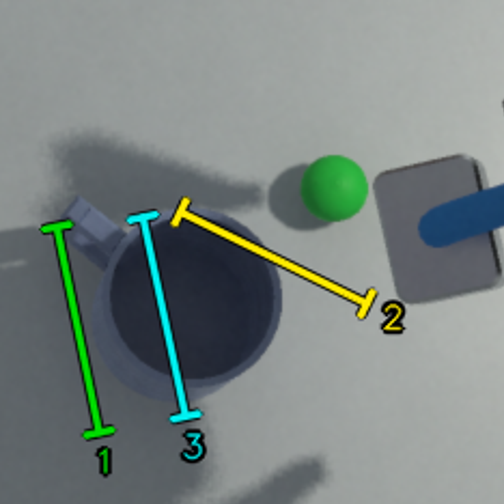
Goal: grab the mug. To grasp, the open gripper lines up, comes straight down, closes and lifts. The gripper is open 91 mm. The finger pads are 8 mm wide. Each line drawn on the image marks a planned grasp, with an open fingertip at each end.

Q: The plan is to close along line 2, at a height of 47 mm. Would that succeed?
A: No
